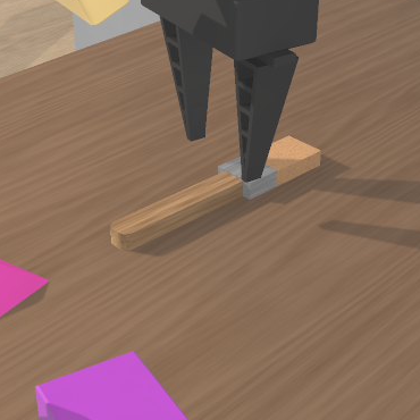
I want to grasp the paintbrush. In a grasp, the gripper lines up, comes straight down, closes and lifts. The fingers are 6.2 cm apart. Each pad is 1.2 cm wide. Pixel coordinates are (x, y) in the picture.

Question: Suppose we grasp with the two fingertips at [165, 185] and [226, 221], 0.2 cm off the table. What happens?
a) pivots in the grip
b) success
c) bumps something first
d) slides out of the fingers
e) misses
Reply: b
